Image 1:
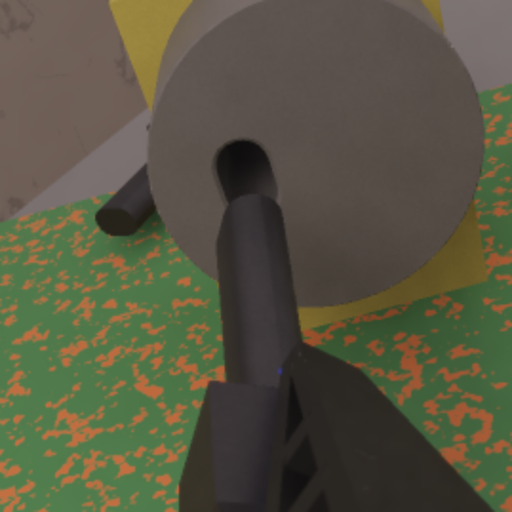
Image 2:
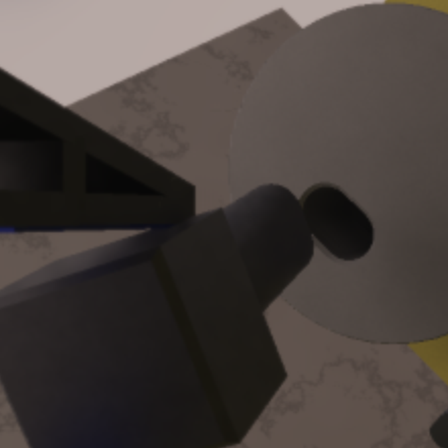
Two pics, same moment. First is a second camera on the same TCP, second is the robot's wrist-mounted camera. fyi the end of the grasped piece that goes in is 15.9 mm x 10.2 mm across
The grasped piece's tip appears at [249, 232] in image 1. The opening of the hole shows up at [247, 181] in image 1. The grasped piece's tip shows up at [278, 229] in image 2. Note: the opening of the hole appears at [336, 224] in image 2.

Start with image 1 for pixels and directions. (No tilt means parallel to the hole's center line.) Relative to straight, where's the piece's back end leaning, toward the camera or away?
It's leaning away from the camera.
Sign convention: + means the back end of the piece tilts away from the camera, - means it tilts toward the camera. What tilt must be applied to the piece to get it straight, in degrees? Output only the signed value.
-11
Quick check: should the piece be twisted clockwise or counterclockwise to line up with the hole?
counterclockwise
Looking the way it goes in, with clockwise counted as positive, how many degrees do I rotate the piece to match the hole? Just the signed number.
-30
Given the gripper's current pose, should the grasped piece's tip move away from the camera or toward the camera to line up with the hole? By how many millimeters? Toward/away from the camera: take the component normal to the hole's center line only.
away, 2 mm
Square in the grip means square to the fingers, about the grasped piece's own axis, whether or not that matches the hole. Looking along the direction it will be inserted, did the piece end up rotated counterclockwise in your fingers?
Yes
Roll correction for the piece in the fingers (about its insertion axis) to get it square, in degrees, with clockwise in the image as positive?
17°
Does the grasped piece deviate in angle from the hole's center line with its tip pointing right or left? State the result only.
left
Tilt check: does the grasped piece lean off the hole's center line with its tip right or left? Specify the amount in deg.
left, 2°
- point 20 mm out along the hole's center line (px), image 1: [250, 229]
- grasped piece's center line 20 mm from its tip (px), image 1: [258, 311]
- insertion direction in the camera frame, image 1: [-0.05, -0.59, 0.80]
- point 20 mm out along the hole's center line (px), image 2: [294, 234]
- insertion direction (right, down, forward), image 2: [0.21, -0.08, 0.98]
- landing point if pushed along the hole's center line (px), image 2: [330, 217]
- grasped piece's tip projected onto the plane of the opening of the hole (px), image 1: [245, 173]
